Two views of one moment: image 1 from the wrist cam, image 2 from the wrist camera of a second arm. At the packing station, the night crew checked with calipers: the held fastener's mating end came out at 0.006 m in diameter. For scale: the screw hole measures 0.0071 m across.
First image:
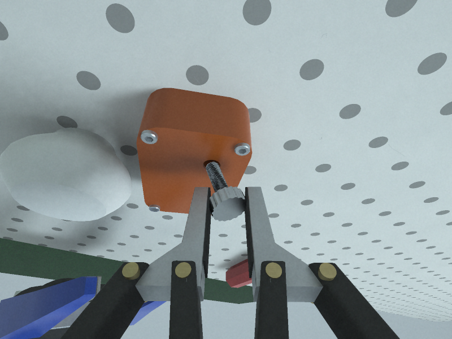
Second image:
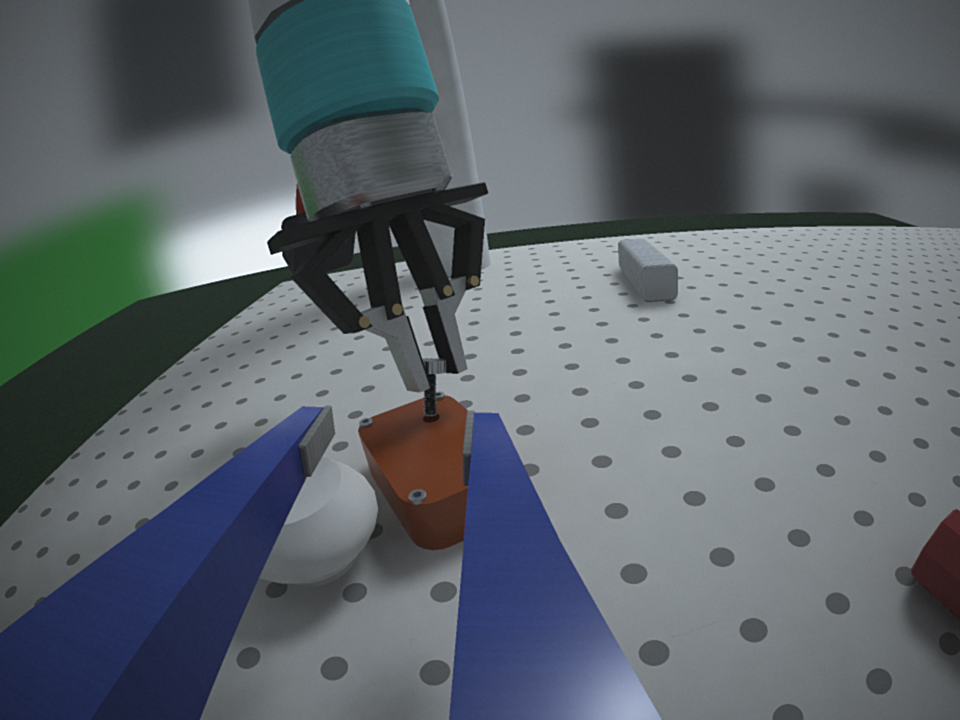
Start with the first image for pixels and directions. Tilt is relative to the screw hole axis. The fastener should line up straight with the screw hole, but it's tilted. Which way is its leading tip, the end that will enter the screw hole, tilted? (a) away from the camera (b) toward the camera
a
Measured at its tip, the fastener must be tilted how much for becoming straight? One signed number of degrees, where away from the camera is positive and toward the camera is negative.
-11°
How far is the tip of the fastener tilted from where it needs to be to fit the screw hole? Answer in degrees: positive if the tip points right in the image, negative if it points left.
-18°
